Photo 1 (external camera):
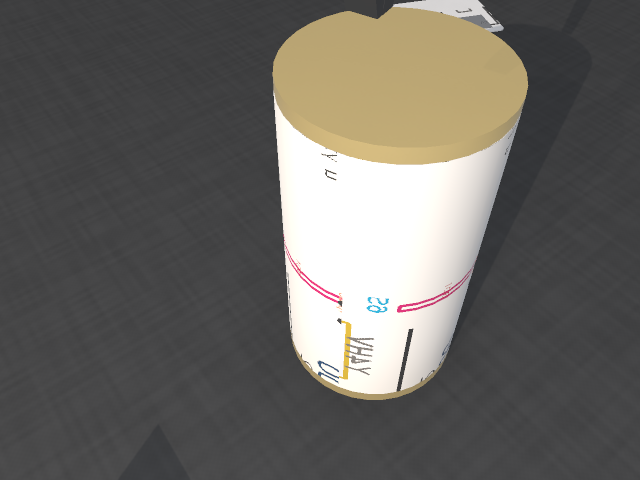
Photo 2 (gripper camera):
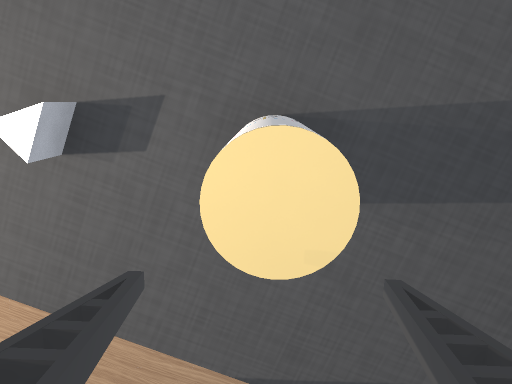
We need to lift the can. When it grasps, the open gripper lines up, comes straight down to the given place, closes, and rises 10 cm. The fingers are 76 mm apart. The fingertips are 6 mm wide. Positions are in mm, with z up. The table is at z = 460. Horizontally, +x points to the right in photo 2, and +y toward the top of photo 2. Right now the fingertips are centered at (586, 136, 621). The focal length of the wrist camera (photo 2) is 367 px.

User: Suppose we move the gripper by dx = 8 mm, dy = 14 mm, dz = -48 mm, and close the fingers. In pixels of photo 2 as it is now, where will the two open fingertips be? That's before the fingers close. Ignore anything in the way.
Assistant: (196, 198) and (371, 203)

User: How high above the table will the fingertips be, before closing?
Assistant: 113 mm

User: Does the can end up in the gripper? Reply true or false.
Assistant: true
